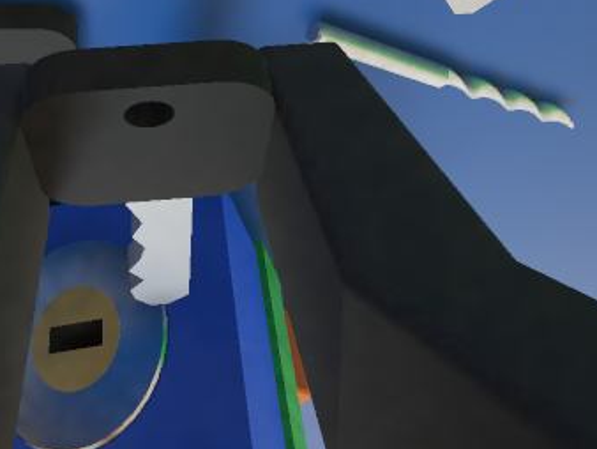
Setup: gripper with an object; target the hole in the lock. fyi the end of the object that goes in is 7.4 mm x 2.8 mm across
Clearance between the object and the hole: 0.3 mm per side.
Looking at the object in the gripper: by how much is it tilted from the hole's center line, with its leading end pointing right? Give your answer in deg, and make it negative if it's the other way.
-15
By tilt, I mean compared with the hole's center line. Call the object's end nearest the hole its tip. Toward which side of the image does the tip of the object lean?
Left
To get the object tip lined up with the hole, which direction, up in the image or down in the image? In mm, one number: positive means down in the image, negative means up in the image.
1.2
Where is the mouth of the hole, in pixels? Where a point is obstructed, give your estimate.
(75, 336)
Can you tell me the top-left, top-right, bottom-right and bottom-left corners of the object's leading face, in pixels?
(149, 281), (166, 280), (168, 303), (151, 305)
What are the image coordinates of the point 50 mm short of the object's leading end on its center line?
(147, 85)
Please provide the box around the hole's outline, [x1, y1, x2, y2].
[48, 318, 102, 354]
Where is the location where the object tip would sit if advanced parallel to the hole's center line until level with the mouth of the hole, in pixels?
(181, 318)
